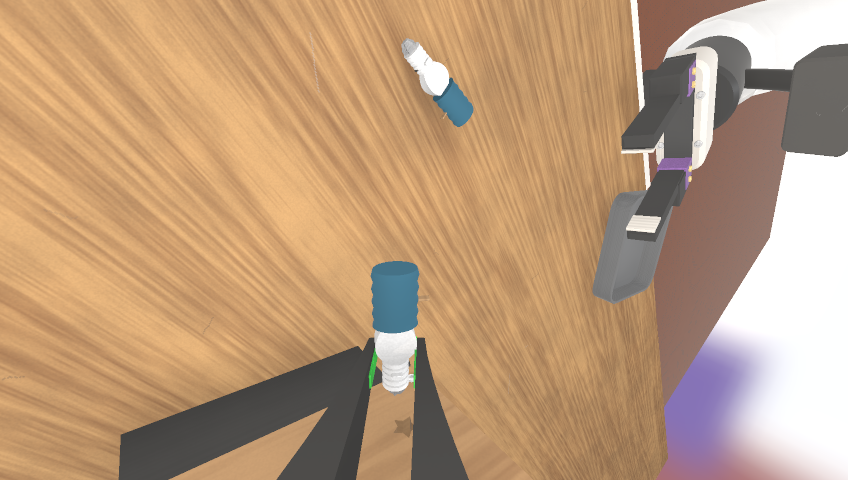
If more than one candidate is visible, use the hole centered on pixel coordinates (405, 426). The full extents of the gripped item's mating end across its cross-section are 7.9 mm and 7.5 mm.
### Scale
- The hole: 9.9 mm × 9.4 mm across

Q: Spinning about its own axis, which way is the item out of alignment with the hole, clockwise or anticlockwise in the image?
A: It's out clockwise.

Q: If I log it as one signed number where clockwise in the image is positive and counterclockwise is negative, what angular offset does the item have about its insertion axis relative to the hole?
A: 26°

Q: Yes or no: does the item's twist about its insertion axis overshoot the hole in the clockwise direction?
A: Yes

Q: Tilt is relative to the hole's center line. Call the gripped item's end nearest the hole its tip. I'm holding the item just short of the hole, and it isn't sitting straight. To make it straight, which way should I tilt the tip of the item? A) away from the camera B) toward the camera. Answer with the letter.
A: B

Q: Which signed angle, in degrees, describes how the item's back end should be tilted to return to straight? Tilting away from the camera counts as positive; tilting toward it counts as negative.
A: +4°

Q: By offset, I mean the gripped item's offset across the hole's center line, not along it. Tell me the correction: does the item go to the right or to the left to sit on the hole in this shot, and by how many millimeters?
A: To the right, 3.7 millimeters

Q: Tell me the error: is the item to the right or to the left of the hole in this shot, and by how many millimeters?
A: To the left, 3.7 millimeters

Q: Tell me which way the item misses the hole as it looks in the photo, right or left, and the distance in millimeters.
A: Left, 3.7 millimeters

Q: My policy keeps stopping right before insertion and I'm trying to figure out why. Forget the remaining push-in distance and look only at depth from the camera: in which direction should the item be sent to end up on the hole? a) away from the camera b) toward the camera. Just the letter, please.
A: b
